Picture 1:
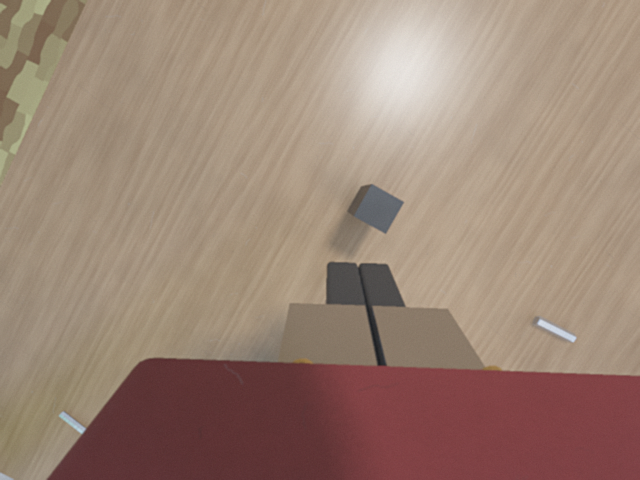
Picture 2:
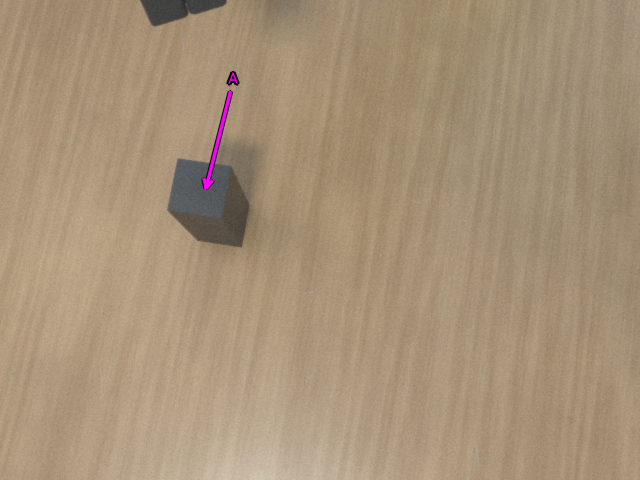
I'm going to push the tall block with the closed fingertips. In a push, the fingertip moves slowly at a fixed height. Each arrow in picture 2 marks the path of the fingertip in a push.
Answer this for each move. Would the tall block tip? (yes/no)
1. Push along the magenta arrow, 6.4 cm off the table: yes
